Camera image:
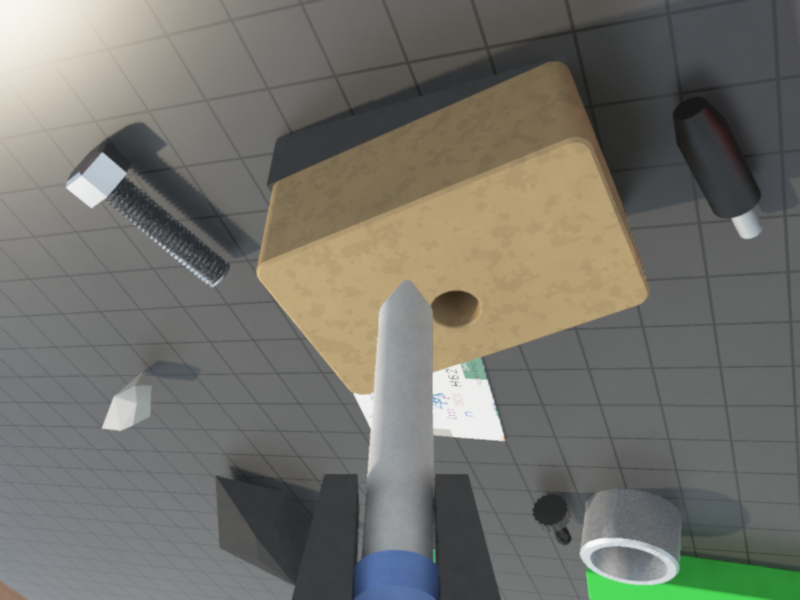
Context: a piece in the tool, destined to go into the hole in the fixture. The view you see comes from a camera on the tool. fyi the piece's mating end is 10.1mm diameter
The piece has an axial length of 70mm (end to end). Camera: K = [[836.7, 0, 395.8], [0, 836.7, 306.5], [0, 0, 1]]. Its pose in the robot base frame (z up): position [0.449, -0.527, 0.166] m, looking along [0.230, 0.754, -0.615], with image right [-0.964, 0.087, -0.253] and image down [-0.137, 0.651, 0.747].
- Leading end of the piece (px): x=407, y=284
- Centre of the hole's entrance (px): x=455, y=309
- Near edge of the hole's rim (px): x=455, y=291
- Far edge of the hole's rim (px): x=455, y=327
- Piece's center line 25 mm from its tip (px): x=404, y=373
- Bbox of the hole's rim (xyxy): [430, 291, 480, 327]
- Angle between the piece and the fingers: 3°
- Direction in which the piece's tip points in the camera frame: [0.03, -0.64, 0.77]

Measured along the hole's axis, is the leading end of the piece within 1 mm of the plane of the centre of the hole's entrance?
No
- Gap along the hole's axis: 18.7 mm
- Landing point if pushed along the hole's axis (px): x=407, y=226

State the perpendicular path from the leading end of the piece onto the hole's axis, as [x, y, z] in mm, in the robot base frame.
[-9.8, 25.1, 0.2]

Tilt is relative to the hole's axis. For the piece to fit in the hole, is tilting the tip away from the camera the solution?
No

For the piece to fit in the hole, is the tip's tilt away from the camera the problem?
Yes

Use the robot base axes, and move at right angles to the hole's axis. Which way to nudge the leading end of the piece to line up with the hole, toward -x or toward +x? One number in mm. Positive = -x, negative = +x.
9.8

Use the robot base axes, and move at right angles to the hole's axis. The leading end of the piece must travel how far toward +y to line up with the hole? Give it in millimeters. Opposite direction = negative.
25.1

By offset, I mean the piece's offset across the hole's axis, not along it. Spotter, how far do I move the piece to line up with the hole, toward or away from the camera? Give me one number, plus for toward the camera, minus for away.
-24.9 mm

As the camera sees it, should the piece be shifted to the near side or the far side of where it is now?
the far side
